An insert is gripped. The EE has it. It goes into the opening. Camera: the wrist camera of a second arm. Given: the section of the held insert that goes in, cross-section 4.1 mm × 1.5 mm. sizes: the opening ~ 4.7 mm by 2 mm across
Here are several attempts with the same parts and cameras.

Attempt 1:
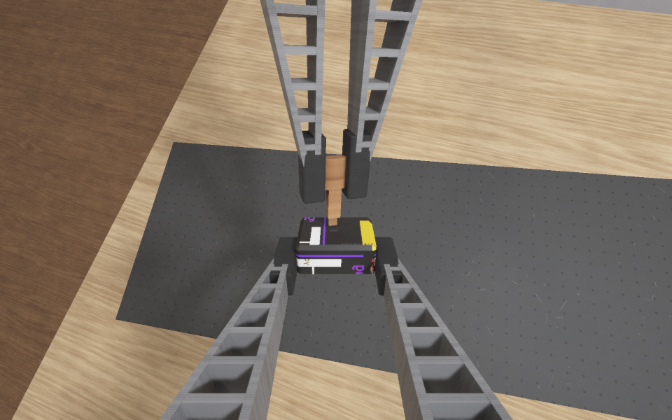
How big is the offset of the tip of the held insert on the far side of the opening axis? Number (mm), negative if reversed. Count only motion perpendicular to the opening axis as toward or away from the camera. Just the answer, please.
+2.2
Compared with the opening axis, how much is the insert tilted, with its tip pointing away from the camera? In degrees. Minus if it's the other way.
0
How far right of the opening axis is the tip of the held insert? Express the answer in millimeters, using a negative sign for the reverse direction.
-1.0

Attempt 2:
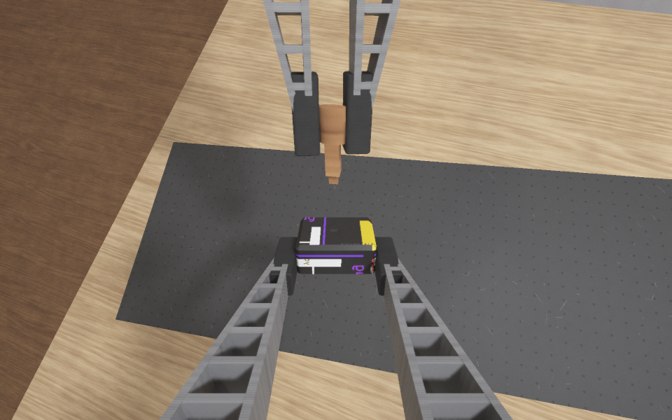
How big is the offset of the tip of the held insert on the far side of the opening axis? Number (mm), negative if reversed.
-1.3
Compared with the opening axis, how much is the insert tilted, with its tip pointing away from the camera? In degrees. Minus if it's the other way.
+11
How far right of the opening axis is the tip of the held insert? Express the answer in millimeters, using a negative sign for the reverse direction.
-0.4

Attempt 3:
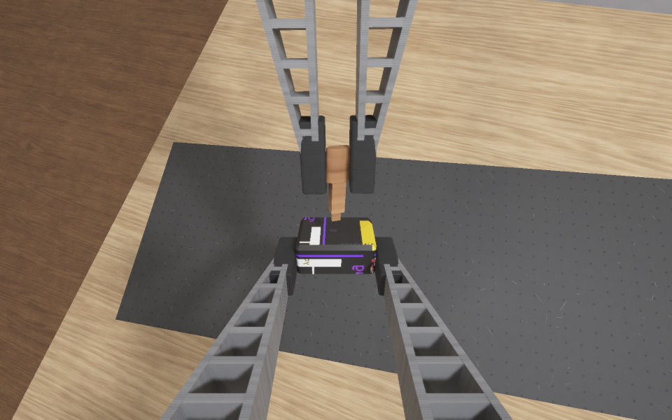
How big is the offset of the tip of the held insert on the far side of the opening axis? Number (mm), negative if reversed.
-6.8
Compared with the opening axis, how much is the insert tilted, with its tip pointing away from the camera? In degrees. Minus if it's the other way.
+3
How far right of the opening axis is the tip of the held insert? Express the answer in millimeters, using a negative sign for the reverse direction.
+0.6

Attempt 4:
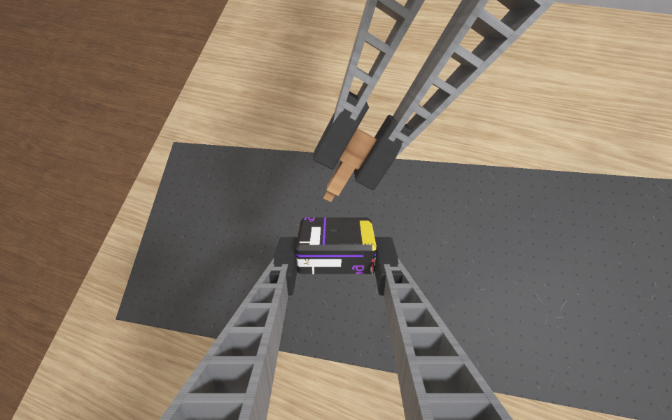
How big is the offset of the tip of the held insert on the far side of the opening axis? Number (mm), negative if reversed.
0.0
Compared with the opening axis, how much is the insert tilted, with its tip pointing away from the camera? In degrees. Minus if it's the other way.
+1
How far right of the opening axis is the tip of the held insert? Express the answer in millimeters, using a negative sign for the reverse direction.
-3.4

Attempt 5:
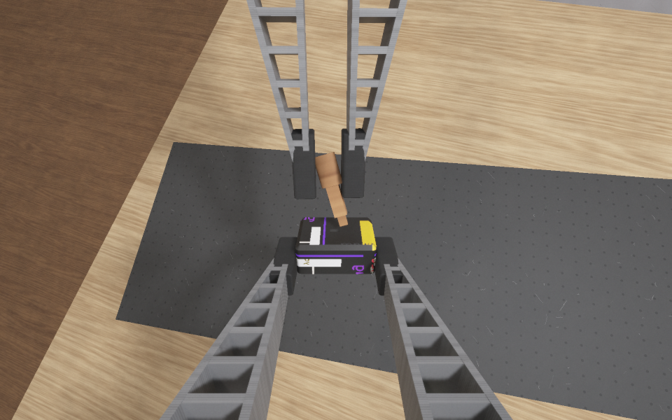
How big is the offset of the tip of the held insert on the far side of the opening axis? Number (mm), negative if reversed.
-0.6
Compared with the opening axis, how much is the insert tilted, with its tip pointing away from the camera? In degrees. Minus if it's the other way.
-17
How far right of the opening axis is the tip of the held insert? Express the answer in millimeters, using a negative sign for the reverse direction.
+4.7
